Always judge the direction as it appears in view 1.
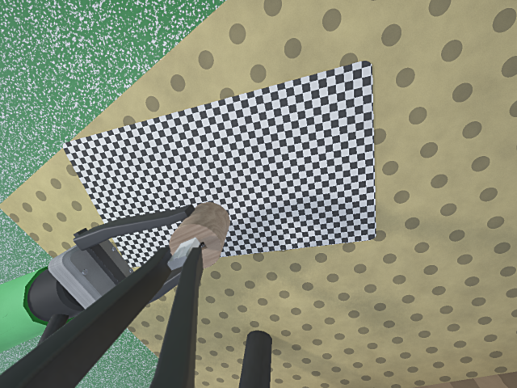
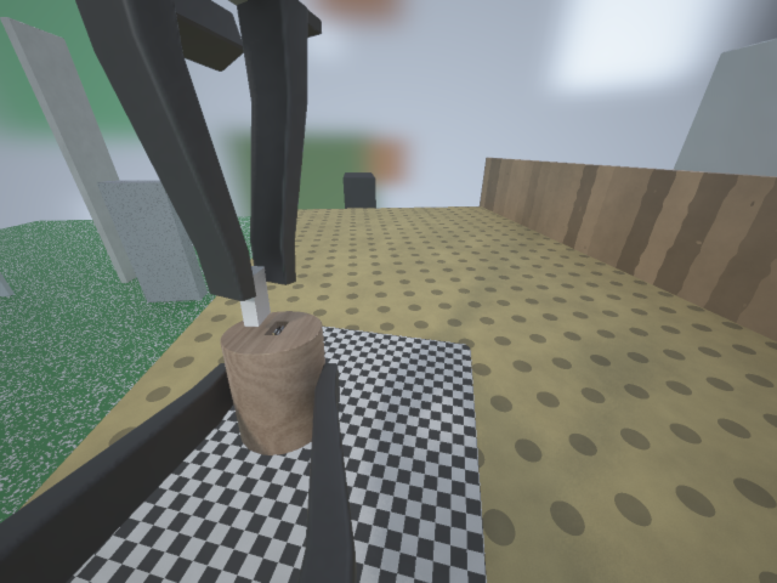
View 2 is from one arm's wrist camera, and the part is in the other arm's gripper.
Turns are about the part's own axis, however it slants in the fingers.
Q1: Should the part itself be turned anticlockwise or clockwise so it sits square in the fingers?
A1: clockwise

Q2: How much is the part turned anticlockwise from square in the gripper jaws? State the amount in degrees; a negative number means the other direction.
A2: 26.9
